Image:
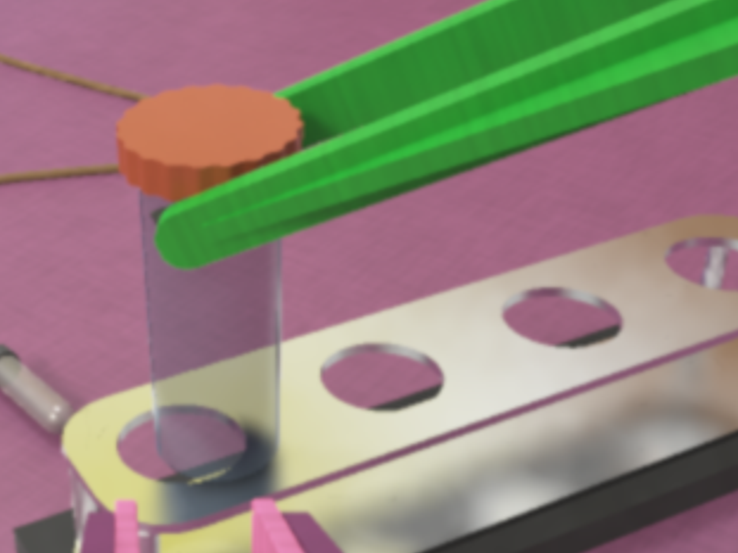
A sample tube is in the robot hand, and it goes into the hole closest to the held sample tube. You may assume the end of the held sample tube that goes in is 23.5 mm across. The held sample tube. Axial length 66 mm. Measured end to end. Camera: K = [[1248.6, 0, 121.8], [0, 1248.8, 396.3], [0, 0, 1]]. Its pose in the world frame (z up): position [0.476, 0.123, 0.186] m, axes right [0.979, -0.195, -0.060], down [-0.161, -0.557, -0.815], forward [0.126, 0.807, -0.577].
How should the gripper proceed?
Swing the sample tube's upper end 3° to the far side, pivoting on its bottom. Shift the sample tube 7 mm left and 2 mm to the far side. Then guide it straight in.

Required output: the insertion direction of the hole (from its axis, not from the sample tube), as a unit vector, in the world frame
[0.00, 0.00, -1.00]

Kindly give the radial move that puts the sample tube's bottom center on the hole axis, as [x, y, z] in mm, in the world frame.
[-6.5, 3.2, 0.0]

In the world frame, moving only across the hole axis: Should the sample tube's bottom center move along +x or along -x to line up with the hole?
-x

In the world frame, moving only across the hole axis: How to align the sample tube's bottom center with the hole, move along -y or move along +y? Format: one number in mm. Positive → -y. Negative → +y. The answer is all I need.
-3

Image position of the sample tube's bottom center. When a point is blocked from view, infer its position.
(217, 443)

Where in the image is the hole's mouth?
(180, 442)

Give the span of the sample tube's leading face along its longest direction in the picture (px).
111 px

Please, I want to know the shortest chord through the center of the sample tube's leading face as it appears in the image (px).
71 px

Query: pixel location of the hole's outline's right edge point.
(245, 440)

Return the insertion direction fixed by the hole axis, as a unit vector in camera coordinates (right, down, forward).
[0.06, 0.81, 0.58]

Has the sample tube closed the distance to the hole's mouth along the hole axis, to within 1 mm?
Yes

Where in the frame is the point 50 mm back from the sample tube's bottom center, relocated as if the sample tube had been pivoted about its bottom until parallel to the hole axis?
(212, 206)

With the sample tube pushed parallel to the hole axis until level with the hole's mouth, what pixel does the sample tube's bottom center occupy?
(217, 446)
